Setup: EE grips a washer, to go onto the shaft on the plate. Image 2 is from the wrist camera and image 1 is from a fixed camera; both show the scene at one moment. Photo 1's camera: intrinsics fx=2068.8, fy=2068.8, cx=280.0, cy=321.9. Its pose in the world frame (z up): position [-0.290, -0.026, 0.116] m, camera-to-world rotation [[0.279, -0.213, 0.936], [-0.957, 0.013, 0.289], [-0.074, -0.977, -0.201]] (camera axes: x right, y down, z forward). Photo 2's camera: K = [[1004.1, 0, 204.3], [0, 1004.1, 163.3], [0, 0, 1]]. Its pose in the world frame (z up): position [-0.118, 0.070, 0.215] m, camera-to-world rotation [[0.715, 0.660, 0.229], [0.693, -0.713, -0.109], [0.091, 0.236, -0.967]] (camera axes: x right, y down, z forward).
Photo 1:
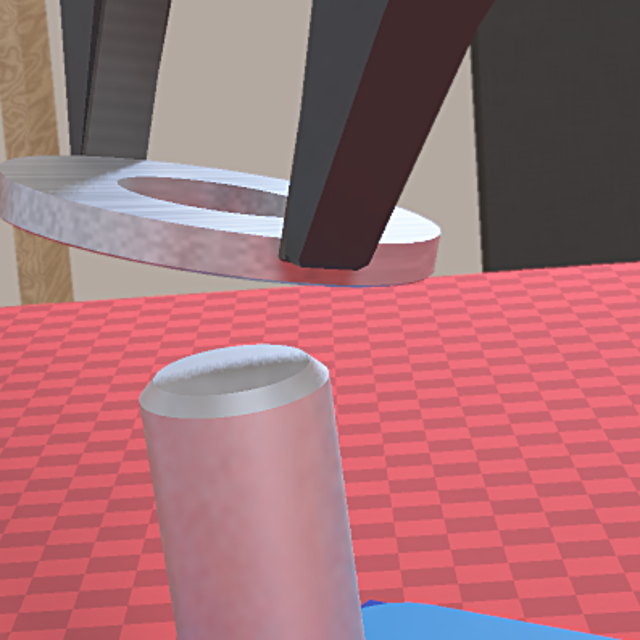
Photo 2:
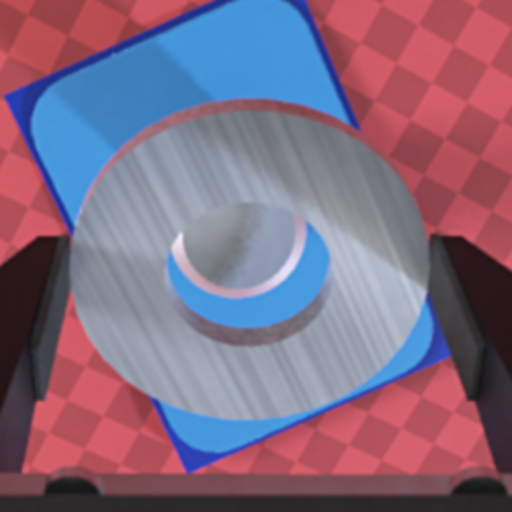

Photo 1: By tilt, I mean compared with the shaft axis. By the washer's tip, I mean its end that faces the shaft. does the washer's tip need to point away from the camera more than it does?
yes
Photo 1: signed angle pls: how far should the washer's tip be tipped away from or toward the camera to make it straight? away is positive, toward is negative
+4.1°
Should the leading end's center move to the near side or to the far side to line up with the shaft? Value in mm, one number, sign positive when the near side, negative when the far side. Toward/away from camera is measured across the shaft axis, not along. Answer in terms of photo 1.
0.1
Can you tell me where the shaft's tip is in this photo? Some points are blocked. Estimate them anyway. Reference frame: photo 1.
(231, 369)
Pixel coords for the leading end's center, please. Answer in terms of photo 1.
(214, 237)
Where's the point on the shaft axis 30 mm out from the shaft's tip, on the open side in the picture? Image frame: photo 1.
(193, 113)
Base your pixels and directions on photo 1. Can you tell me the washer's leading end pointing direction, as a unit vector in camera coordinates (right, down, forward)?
[-0.15, 0.97, 0.19]
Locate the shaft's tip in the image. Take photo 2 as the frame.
(238, 233)
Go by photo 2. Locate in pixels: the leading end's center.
(247, 259)
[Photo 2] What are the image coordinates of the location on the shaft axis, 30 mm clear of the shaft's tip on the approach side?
(258, 284)
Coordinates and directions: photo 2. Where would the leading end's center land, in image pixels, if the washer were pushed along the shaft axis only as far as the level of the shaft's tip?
(238, 235)
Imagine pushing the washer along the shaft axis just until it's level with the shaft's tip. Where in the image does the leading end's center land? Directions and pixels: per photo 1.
(233, 368)
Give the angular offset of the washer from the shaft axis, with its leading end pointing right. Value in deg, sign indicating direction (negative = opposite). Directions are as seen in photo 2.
3.1
